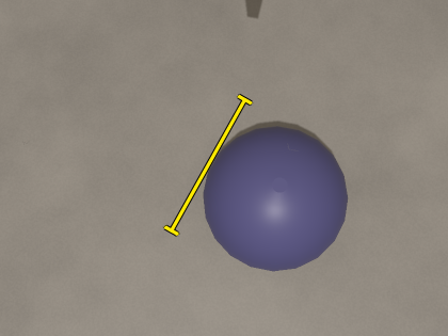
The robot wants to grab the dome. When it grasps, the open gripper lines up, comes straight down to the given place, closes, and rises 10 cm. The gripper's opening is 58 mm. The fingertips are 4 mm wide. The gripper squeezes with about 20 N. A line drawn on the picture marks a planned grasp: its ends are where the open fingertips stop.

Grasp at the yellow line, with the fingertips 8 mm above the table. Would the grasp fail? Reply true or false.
true
